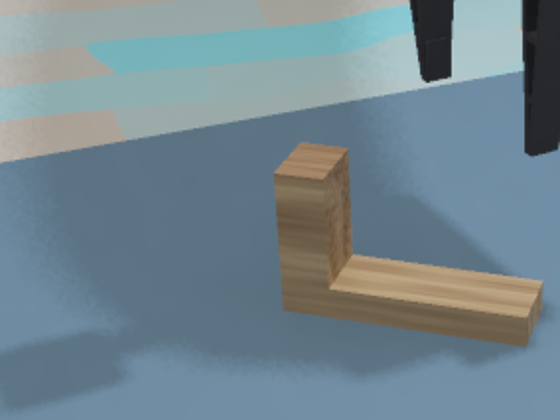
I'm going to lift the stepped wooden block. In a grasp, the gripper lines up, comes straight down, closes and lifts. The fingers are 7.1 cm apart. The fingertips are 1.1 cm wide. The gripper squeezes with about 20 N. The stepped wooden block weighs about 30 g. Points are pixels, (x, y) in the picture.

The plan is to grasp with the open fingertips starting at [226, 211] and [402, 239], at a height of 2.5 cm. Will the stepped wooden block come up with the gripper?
Yes.
